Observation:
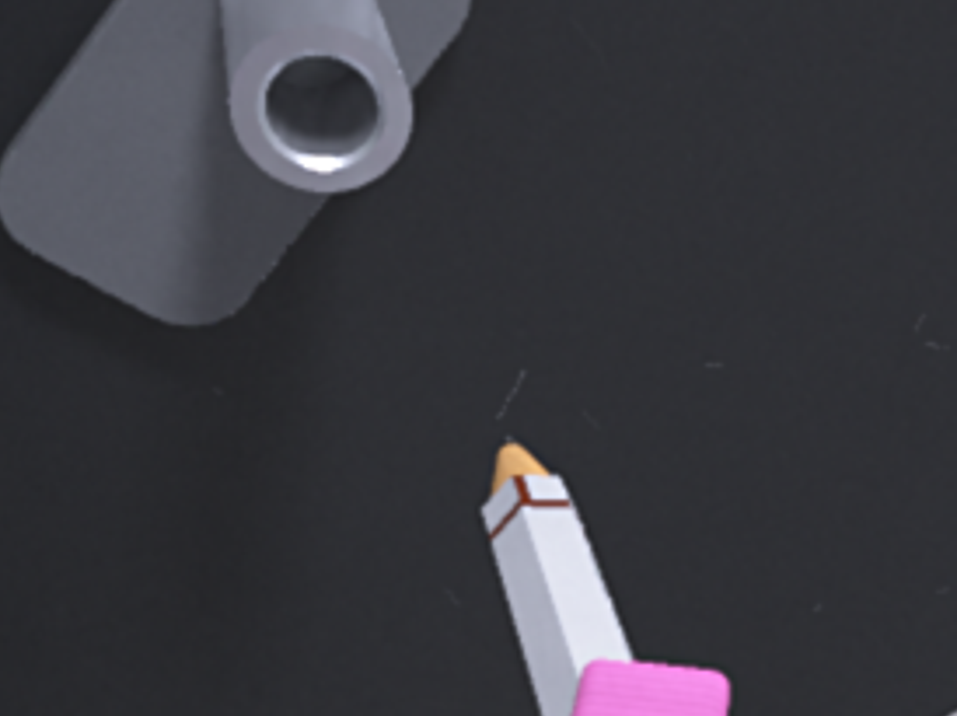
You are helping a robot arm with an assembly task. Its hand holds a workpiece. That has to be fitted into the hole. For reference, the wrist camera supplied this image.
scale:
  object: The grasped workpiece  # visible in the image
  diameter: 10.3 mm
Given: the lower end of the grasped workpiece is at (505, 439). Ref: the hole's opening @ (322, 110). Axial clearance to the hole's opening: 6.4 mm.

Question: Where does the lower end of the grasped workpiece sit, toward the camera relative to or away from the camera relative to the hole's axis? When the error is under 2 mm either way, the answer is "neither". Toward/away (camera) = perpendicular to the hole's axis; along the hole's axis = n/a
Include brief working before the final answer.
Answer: Leading end at (505, 439), hole at (322, 110)
Gap along the axis ≈ 6.4 mm
Pushed straight in, it lands at (496, 412)
Its miss has a component of 332.3 px away from the camera
Scale that way ≈ 8.21 px/mm
Offset = 332.3 / 8.21 = 40.5 mm
Answer: away

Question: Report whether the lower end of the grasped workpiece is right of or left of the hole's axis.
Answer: right

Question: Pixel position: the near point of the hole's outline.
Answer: (306, 58)

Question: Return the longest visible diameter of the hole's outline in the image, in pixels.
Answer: 115 px

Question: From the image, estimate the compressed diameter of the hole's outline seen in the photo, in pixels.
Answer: 103 px

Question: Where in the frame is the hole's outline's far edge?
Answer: (338, 160)

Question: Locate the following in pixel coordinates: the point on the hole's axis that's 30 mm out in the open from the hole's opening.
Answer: (350, 228)

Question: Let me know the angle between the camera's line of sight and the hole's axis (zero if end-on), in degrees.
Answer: 20 degrees

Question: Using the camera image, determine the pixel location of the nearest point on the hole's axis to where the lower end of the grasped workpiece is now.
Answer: (328, 132)

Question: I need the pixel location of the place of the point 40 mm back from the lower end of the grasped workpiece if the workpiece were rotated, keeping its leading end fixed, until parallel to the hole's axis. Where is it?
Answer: (577, 653)
